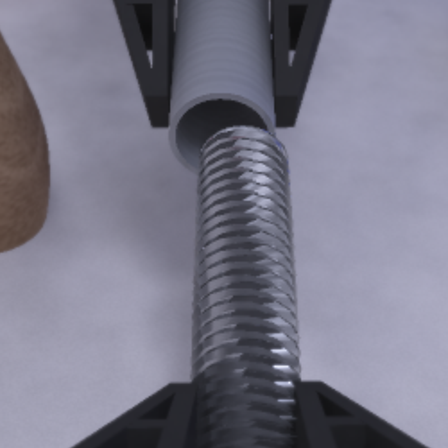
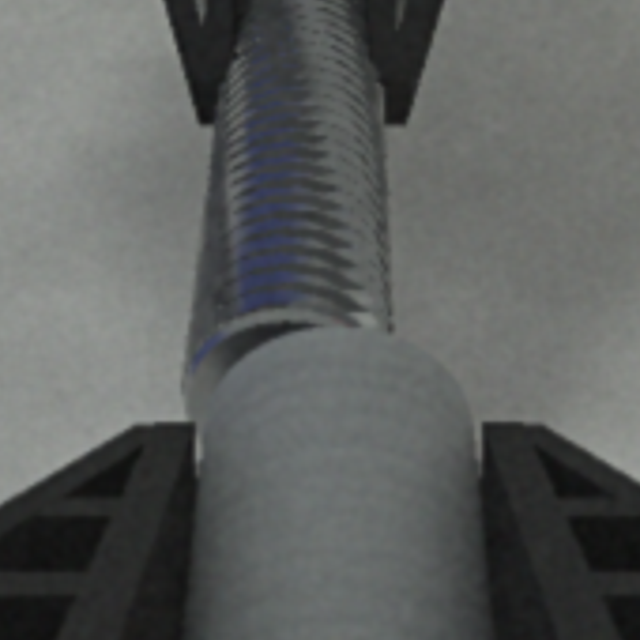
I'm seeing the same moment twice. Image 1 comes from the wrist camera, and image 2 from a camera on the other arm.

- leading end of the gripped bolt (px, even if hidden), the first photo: [243, 161]
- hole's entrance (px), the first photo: [222, 139]
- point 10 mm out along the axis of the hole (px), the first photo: [222, 170]
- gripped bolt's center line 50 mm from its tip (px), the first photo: [245, 347]
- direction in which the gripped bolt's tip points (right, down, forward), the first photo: [-0.03, -0.84, 0.54]
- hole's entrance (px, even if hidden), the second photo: [338, 438]
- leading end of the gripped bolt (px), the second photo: [288, 404]
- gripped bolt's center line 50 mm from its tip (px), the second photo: [299, 143]
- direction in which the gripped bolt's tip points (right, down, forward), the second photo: [0.00, 0.62, -0.78]
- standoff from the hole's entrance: 0.61 cm
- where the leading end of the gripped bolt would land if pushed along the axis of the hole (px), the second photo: [286, 446]
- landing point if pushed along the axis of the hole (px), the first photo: [242, 142]

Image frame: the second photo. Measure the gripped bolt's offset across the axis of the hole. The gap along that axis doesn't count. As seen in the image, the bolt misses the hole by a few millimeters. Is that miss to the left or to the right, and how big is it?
To the left, 4.5 mm

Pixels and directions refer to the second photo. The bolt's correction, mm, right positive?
4.5 mm

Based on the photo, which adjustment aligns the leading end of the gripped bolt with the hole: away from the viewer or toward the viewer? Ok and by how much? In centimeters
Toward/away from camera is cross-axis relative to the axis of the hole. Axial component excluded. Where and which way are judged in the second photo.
toward, 0.10 cm

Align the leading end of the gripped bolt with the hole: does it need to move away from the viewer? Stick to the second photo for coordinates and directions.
no

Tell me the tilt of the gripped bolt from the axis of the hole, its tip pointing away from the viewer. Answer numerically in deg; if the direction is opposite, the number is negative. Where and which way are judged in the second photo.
0

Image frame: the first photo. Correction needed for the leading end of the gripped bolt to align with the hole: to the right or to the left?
left

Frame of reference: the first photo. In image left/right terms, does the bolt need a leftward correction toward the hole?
Yes
